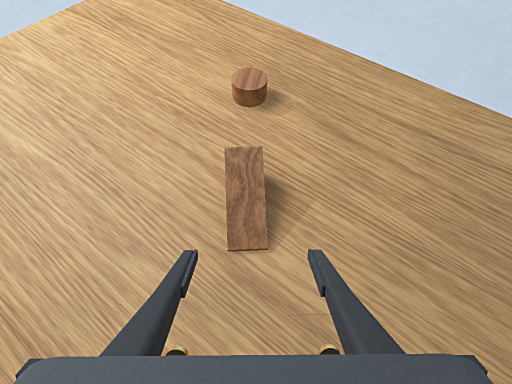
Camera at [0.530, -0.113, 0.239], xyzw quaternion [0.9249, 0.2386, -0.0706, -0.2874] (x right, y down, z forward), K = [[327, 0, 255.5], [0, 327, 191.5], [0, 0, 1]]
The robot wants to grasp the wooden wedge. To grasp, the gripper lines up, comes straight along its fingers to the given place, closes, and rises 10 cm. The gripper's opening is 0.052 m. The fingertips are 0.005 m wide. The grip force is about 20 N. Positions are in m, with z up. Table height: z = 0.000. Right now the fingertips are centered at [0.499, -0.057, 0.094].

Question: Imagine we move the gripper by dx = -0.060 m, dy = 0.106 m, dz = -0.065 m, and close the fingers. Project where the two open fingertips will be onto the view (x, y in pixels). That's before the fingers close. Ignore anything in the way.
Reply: [220, 151] and [282, 151]

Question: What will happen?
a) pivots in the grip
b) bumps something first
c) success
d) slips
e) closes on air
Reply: c
